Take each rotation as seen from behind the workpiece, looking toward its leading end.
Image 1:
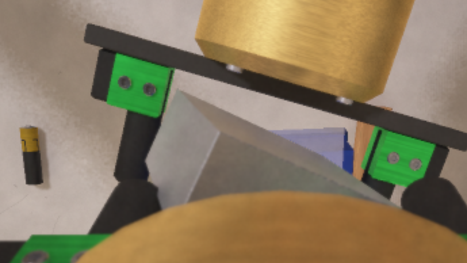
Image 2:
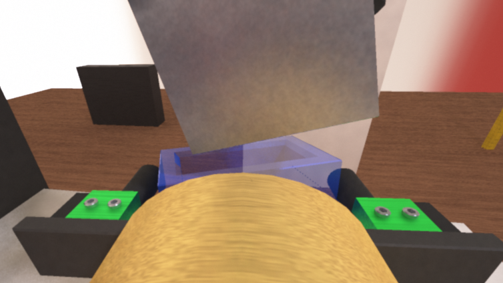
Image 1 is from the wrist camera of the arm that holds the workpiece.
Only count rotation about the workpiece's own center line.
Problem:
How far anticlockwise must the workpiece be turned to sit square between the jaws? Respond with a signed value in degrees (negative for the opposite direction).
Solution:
29

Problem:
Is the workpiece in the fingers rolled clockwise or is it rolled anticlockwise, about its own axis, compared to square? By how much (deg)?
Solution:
29 degrees clockwise
